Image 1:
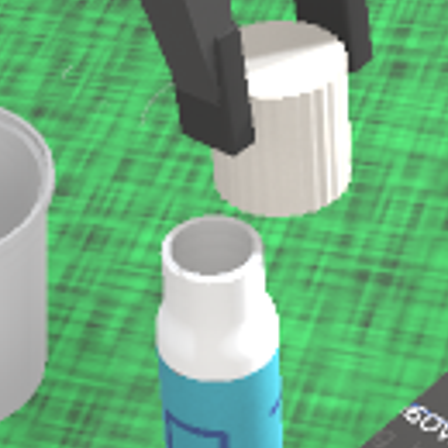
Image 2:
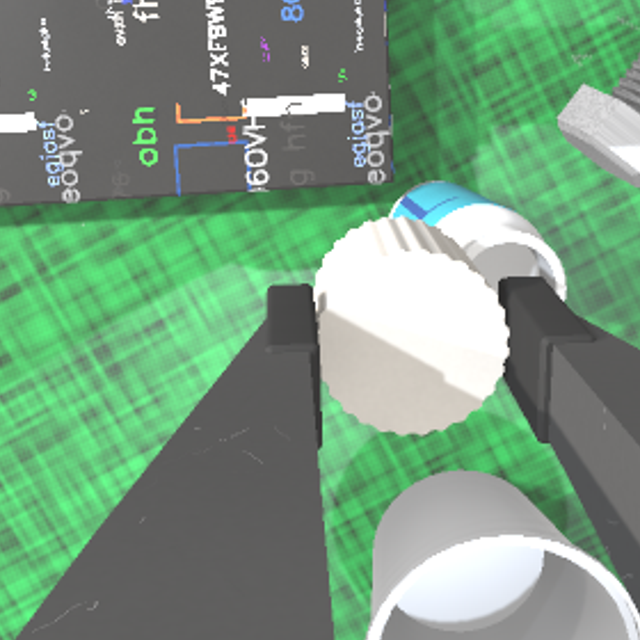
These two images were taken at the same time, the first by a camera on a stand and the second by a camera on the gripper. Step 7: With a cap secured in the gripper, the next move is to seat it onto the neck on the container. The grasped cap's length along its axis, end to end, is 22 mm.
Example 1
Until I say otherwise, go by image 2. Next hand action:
Swing the cap's rear end 3° up in the image, pivoting on its leading end. Shift the cap 15.8 mm right. Then slide it straight on.
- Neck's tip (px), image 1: (212, 247)
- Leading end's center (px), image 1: (282, 176)
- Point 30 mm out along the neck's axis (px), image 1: (202, 94)
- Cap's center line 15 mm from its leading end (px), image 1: (277, 97)
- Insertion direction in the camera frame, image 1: [0.08, 0.76, 0.65]
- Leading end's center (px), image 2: (395, 296)
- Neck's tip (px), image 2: (508, 290)
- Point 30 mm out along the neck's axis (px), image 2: (568, 340)
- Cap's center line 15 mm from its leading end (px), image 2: (405, 327)
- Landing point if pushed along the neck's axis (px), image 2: (391, 290)
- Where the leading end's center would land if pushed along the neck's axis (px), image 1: (283, 198)
